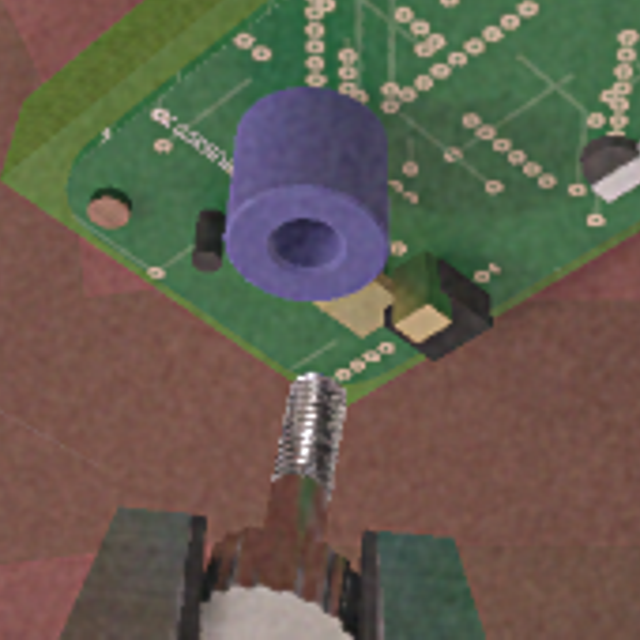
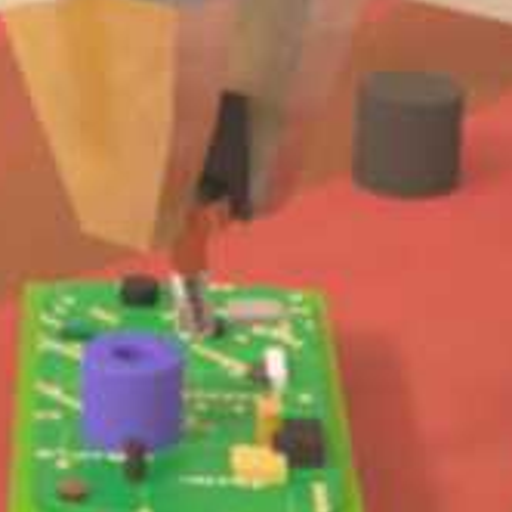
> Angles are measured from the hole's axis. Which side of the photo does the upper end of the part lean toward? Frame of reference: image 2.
The left.
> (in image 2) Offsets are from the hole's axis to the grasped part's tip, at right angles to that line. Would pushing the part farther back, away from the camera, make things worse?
No
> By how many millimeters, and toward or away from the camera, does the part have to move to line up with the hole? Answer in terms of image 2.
7.5 mm away from the camera.
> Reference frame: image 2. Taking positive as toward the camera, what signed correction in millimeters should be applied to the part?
-7.5 mm
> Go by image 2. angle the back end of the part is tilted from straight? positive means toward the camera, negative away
+5°
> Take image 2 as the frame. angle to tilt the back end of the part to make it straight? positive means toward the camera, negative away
-5°
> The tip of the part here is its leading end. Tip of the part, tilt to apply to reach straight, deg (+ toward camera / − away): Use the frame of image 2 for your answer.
5°
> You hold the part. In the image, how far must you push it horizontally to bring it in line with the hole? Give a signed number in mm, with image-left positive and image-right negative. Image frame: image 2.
+10.0 mm
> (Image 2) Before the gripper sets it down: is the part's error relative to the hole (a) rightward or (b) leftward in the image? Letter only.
a
